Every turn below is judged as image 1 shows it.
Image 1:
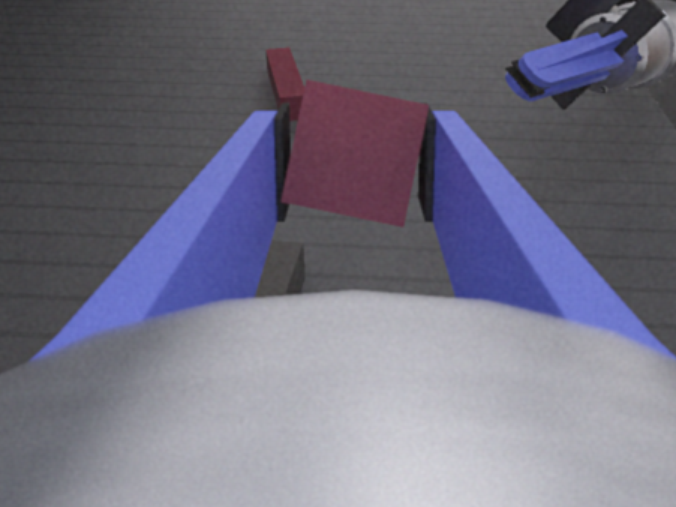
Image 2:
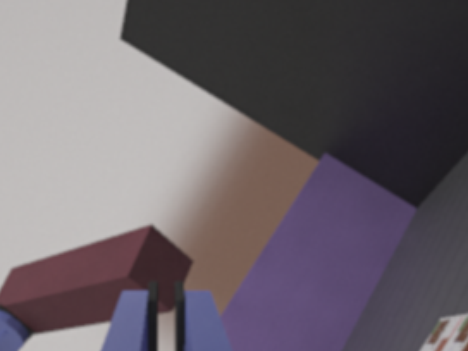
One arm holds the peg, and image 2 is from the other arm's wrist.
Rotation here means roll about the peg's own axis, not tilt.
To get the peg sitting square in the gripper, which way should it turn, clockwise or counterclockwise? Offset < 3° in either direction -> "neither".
counterclockwise

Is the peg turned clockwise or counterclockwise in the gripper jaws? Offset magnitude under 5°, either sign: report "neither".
clockwise
